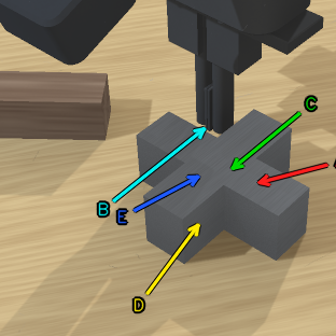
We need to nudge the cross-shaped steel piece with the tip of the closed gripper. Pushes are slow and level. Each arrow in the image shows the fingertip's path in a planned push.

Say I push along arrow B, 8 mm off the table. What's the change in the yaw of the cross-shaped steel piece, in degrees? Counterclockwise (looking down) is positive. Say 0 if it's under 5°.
-49
